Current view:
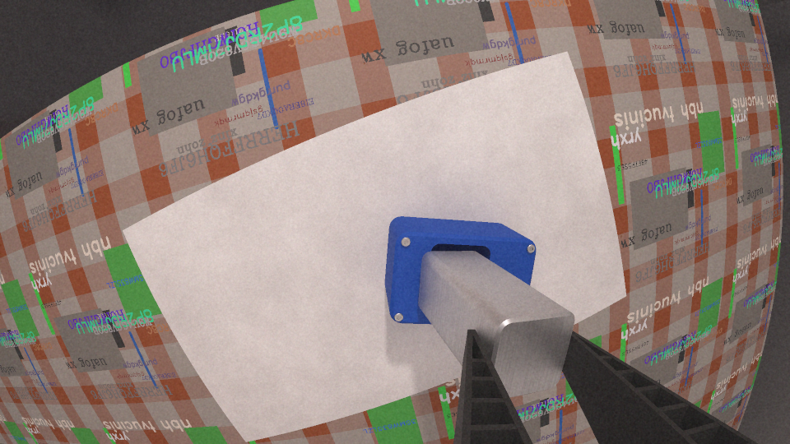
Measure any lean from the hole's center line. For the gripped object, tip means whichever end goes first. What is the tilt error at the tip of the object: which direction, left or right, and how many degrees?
Left, 8.1°
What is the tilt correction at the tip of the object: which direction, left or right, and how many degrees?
Right, 8.1°
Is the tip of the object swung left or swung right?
It's swung left.
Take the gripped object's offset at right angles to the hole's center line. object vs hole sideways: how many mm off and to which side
6 mm, left
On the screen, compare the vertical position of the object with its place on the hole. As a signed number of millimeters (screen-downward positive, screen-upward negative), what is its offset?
+2 mm
